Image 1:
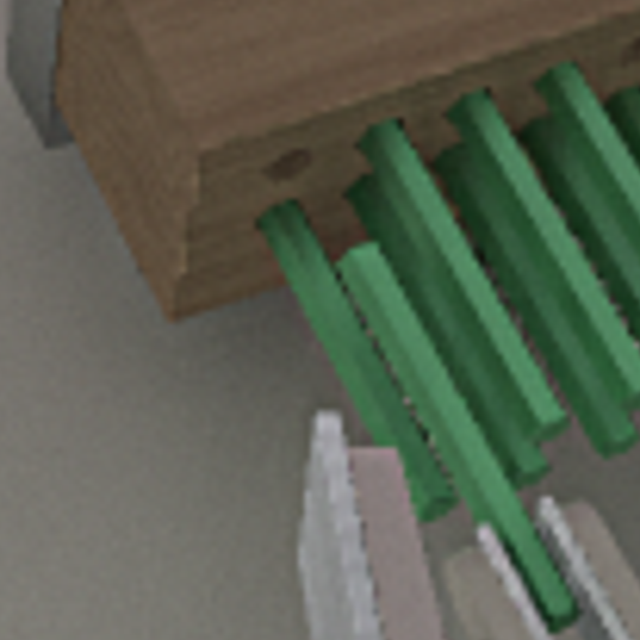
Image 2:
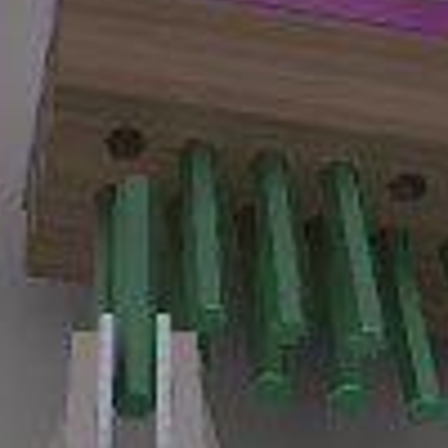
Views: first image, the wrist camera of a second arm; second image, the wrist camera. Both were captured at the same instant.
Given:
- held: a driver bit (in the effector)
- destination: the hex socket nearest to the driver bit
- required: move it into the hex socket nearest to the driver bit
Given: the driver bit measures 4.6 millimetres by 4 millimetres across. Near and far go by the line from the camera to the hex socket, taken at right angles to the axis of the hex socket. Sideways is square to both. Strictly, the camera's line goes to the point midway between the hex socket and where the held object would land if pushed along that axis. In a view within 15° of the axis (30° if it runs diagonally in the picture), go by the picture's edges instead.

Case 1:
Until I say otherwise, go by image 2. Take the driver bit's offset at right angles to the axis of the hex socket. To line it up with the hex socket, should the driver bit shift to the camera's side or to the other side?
the other side
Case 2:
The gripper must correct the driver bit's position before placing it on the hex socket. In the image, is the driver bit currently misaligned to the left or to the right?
To the right
